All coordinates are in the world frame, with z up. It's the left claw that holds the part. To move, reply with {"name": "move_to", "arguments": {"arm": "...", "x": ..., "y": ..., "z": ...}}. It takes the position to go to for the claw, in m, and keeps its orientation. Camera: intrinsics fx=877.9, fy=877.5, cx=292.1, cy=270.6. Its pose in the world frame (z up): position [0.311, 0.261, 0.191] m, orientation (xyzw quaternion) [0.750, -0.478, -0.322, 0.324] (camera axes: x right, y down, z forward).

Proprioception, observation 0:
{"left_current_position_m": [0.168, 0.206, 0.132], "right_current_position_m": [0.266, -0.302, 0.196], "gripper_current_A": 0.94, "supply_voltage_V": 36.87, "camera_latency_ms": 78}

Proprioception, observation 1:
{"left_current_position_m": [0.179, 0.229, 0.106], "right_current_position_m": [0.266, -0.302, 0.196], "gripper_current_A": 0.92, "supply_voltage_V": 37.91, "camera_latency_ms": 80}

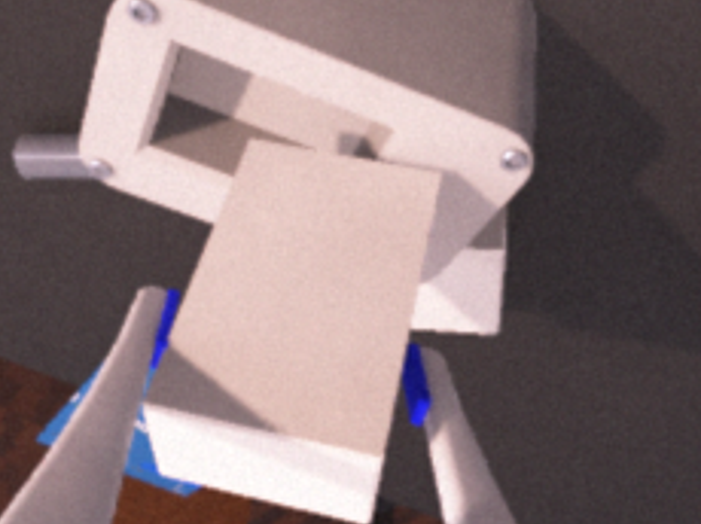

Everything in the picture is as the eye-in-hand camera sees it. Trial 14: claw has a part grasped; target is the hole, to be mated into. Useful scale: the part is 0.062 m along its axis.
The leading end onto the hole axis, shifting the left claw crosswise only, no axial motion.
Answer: {"name": "move_to", "arguments": {"arm": "left", "x": 0.183, "y": 0.248, "z": 0.106}}
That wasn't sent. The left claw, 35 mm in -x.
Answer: {"name": "move_to", "arguments": {"arm": "left", "x": 0.144, "y": 0.229, "z": 0.106}}
